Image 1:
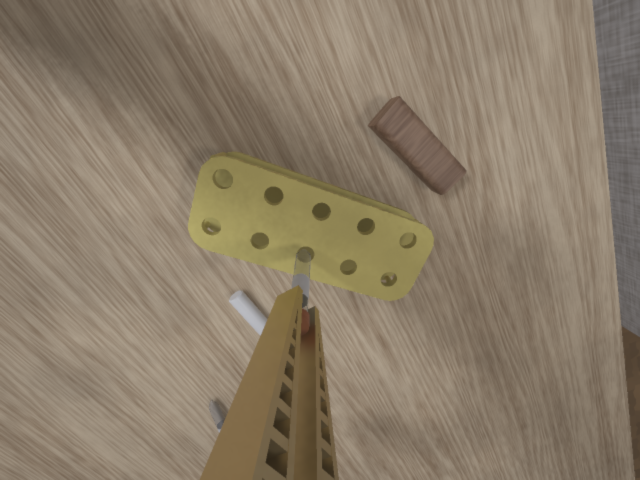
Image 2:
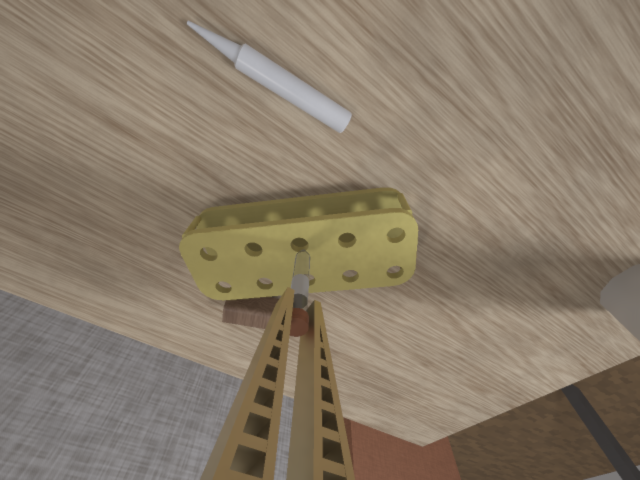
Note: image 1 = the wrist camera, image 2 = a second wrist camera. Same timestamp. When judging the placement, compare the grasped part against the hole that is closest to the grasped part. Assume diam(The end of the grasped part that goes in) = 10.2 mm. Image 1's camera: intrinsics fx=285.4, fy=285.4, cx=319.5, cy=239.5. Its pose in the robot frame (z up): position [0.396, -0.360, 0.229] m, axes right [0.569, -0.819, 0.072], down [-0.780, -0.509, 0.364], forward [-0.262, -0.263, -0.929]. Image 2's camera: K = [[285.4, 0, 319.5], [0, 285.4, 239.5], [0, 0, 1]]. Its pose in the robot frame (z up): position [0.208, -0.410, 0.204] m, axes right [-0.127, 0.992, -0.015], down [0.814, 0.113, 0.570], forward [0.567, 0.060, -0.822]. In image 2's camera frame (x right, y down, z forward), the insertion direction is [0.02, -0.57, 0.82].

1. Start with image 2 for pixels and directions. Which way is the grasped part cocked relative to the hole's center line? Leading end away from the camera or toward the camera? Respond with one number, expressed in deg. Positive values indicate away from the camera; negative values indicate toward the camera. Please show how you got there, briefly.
Leading end at (303, 250)
50 mm back along its center line: (299, 295)
If it were straight, that would be at (298, 303)
The difference has a component of 7.9 px toward the camera
At about 1.25 px/mm, that's 7.9 / 1.25 = 6.3 mm
Its rear end leans asin(6.3 / 50) = 7° that way, so its leading end points away from the camera
Answer: 7
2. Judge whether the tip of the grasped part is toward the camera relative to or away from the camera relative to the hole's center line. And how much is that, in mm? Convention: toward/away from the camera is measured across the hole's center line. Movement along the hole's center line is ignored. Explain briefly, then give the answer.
Image 2: leading end at (303, 250), hole at (299, 245)
Image 1: leading end at (304, 250), hole at (305, 254)
Let g be the gap along the axis, d the offset away from image 2's camera, and s the offset to the right in image 2
s ≈ 3.3 mm
In image 2 it looks 3.7 mm out along the axis: 0.59 g + 0.81 d - 0.01 s = 3.7
In image 1 it looks -3.0 mm out along the axis: 0.41 g - 0.73 d - 0.55 s = -3.0
Solving: g = 2.3 mm, d = 2.9 mm
Answer: 2.9 mm away
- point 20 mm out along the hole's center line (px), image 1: (306, 267)
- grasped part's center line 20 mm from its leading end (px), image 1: (302, 265)
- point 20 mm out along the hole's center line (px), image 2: (297, 262)
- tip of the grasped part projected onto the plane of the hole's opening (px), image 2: (303, 248)
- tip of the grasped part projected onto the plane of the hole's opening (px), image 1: (304, 249)
